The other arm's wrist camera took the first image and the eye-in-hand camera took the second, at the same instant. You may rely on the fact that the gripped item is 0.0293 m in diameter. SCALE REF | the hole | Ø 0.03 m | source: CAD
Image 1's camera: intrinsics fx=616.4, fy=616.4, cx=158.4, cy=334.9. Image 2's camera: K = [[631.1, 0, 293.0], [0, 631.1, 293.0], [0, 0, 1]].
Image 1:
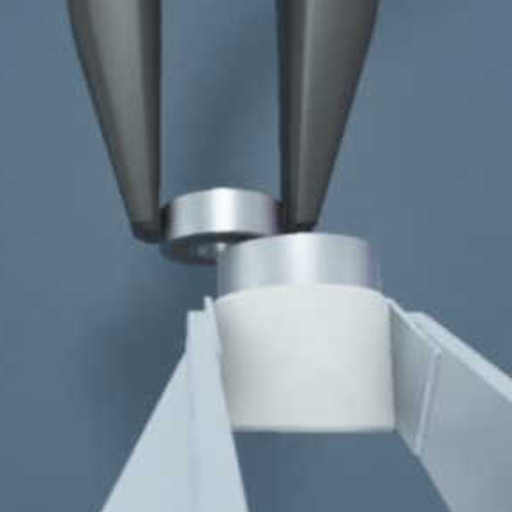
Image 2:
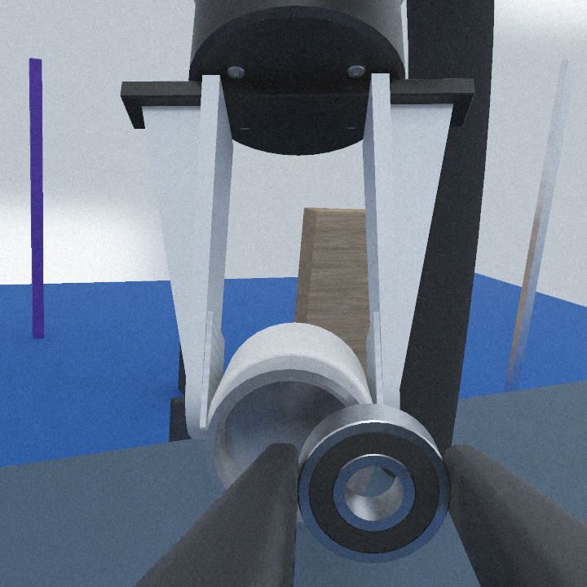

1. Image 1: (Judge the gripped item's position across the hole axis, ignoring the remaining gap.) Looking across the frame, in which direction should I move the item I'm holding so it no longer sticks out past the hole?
To the right.

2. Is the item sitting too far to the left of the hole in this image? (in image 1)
Yes
